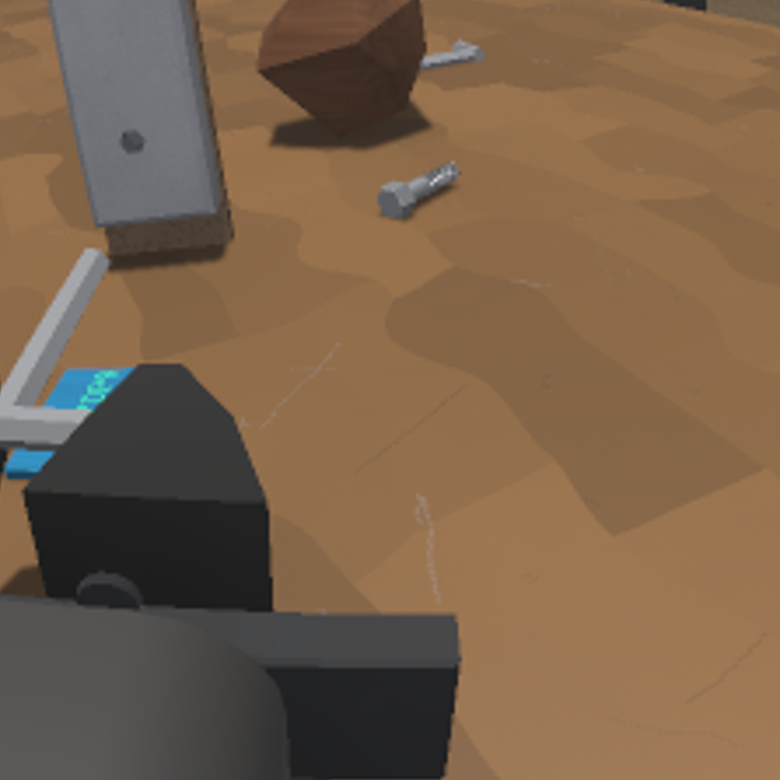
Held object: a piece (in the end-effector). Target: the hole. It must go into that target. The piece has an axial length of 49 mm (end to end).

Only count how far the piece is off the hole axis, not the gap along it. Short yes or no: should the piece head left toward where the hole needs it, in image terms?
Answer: Yes
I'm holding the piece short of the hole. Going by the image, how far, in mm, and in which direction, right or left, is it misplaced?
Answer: 7.3 mm, right
